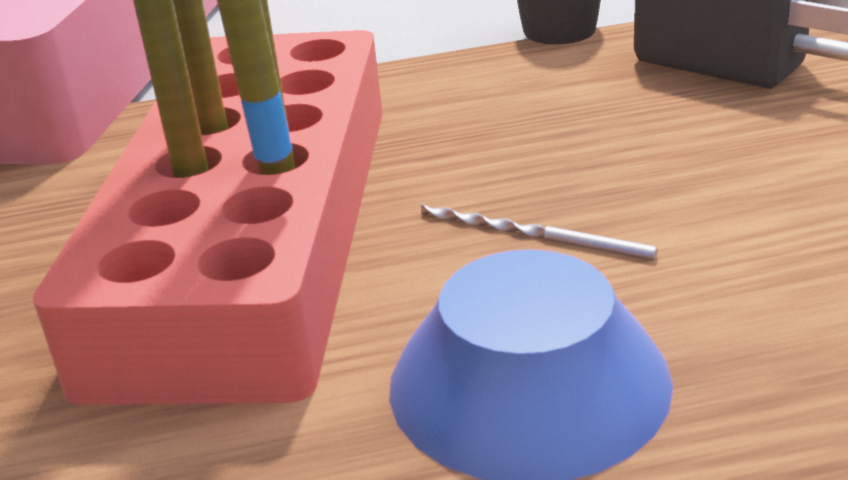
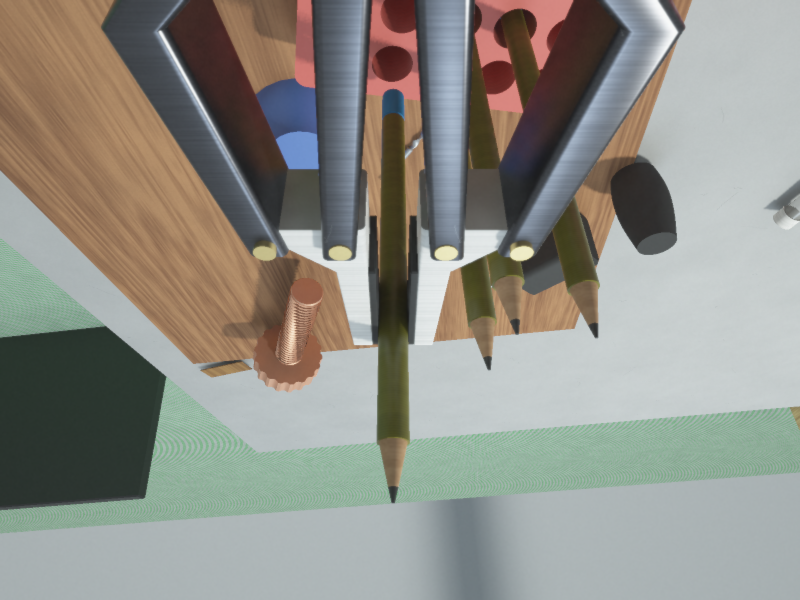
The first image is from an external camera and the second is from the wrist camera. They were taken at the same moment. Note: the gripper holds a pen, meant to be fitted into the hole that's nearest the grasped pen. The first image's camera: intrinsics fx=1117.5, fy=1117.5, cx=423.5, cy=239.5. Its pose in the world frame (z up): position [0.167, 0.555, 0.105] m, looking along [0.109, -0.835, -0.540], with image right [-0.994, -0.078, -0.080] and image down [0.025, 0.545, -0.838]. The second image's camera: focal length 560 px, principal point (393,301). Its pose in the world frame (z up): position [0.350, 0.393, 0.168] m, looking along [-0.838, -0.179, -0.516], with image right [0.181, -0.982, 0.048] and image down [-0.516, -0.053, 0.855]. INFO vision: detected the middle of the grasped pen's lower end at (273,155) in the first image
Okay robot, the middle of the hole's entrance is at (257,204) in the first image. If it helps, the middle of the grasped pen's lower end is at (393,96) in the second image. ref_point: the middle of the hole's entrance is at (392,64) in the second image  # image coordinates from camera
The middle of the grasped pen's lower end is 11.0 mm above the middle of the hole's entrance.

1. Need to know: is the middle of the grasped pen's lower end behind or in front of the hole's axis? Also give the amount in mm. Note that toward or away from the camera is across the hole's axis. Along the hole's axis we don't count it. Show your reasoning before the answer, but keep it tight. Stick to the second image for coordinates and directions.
The second image: leading end at (393,96), hole at (392,64)
The first image: leading end at (273,155), hole at (257,204)
Let g be the gap along the axis, d the offset away from the second image's camera, and s the offset to the right in the second image
s ≈ -0.5 mm
In the second image it looks 10.5 mm out along the axis: 0.59 g + 0.81 d = 10.5
In the first image it looks 9.2 mm out along the axis: 0.87 g - 0.03 d + 0.49 s = 9.2
Solving: g = 11.0 mm, d = 4.9 mm
Answer: Behind, 4.9 mm
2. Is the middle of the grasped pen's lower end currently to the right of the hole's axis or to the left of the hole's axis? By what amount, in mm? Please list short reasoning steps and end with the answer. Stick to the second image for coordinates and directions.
Leading end at (393,96), hole at (392,64)
Gap along the axis ≈ 11.0 mm
Pushed straight in, it lands at (391,76)
Its miss has a component of 1.4 px to the left
Scale that way ≈ 2.74 px/mm
Offset = 1.4 / 2.74 = 0.5 mm
Answer: Left, 0.5 mm
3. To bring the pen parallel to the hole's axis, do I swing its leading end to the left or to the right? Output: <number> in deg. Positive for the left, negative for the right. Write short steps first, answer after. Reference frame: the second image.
Leading end at (393,96)
50 mm back along its center line: (393,198)
If it were straight, that would be at (400,202)
The difference has a component of 7.2 px to the left
At about 3.22 px/mm, that's 7.2 / 3.22 = 2.2 mm
Its back end leans asin(2.2 / 50) = 3° that way, so its leading end points to the right
Answer: +3
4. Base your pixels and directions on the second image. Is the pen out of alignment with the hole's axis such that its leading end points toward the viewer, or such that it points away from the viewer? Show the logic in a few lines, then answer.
Leading end at (393,96)
50 mm back along its center line: (393,198)
If it were straight, that would be at (400,202)
The difference has a component of 4.5 px toward the viewer
At about 2.16 px/mm, that's 4.5 / 2.16 = 2.1 mm
Its back end leans asin(2.1 / 50) = 2° that way, so its leading end points away from the viewer
Answer: Away
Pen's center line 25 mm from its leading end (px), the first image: (248,41)
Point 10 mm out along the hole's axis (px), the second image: (393,82)
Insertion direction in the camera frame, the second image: [-0.05, -0.86, 0.52]
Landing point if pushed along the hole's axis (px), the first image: (281,202)
